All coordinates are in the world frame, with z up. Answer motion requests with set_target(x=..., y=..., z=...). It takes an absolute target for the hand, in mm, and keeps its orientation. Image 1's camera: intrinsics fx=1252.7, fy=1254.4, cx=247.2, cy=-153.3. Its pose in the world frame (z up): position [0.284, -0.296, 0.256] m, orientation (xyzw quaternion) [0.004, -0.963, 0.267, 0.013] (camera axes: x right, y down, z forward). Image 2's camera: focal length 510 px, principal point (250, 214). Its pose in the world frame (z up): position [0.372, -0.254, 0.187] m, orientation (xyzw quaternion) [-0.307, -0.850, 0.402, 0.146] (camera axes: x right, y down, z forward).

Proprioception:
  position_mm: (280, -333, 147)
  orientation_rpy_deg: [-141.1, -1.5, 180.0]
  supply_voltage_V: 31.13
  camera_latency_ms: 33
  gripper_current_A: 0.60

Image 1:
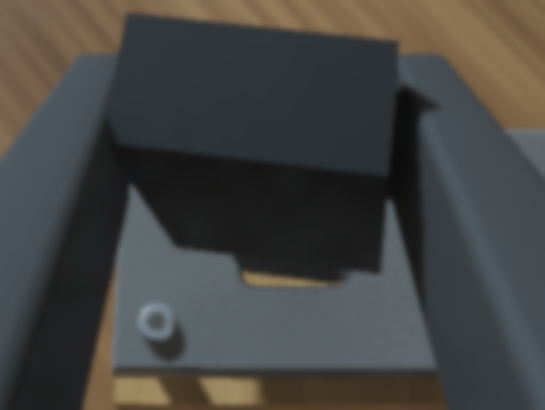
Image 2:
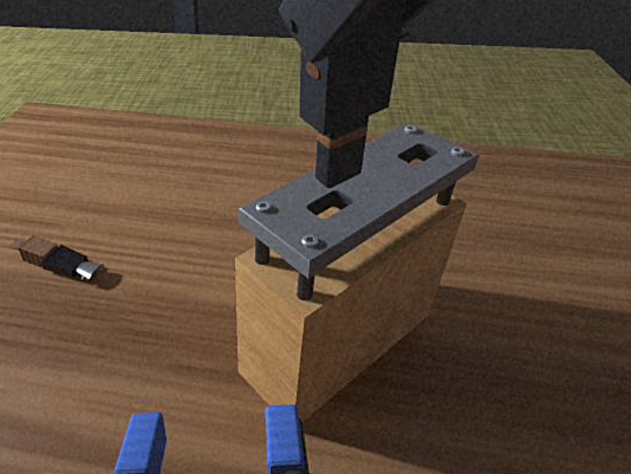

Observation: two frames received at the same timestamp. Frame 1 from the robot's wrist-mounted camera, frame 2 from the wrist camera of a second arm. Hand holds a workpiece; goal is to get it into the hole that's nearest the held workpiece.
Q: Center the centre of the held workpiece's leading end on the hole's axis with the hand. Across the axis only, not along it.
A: set_target(x=279, y=-336, z=147)
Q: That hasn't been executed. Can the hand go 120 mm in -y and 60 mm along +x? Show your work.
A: Now at (280, -333, 147)
Move by (60, -120, 0)
x: 280 + 60 = 340
y: -333 - 120 = -453
z: 147 + 0 = 147
Answer: set_target(x=340, y=-453, z=147)
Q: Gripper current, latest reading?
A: 0.60 A
